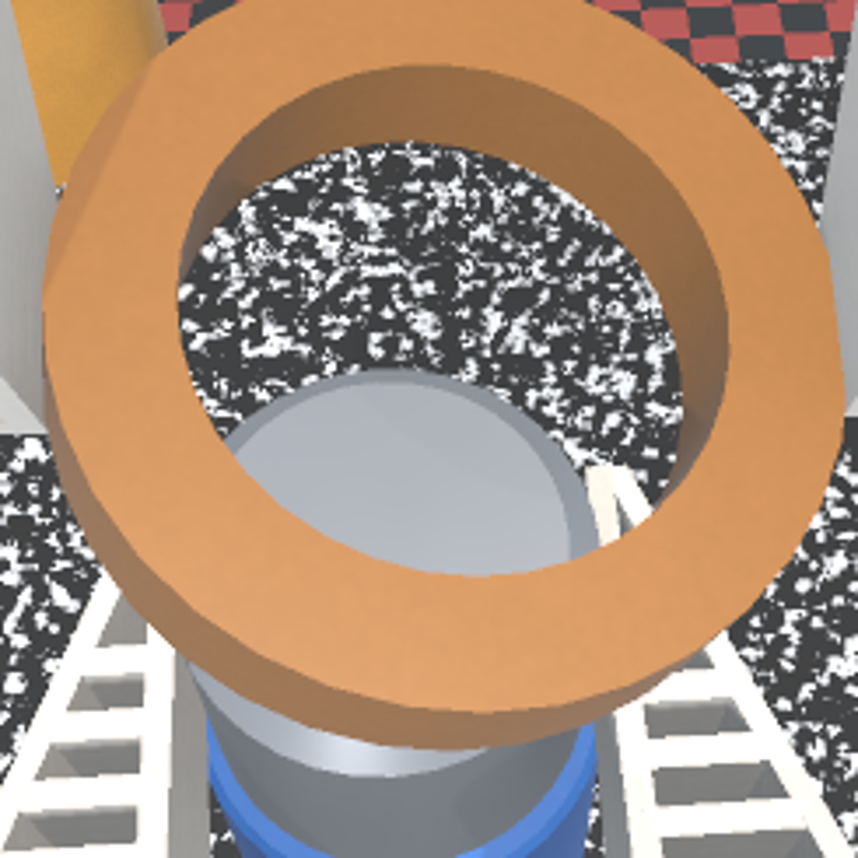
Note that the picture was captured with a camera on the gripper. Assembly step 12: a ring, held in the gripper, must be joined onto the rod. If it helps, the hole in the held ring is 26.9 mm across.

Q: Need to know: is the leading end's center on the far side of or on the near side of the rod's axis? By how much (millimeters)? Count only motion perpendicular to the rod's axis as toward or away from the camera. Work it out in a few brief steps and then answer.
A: Leading end at (430, 368), rod at (383, 547)
Gap along the axis ≈ 17.9 mm
Pushed straight on, it lands at (438, 510)
Its miss has a component of 31.5 px to the far side
Scale that way ≈ 15.68 px/mm
Offset = 31.5 / 15.68 = 2.0 mm
Answer: 2.0 mm to the far side
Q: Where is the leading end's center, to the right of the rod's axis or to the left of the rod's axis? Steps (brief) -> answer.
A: Leading end at (430, 368), rod at (383, 547)
Gap along the axis ≈ 17.9 mm
Pushed straight on, it lands at (438, 510)
Its miss has a component of 58.5 px right
Scale that way ≈ 16.94 px/mm
Offset = 58.5 / 16.94 = 3.5 mm
Answer: right
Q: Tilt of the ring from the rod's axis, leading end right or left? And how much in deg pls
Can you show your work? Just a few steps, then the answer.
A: Leading end at (430, 368)
10 mm back along its center line: (469, 284)
If it were straight, that would be at (425, 268)
The difference has a component of 42.2 px right
At about 21.3 px/mm, that's 42.2 / 21.3 = 2.0 mm
Its rear end leans asin(2.0 / 10) = 12° that way, so its leading end points left
Answer: 12 deg left
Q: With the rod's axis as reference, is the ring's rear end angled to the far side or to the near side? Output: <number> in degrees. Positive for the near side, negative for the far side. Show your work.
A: Leading end at (430, 368)
10 mm back along its center line: (469, 284)
If it were straight, that would be at (425, 268)
The difference has a component of 17.0 px to the near side
At about 18.31 px/mm, that's 17.0 / 18.31 = 0.9 mm
Its rear end leans asin(0.9 / 10) = 5° that way, so its leading end points to the far side
Answer: 5
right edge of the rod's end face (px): (568, 530)
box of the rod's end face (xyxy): [198, 382, 569, 730]
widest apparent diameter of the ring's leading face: 761 px
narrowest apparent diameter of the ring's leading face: 687 px
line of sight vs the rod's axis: 23 deg
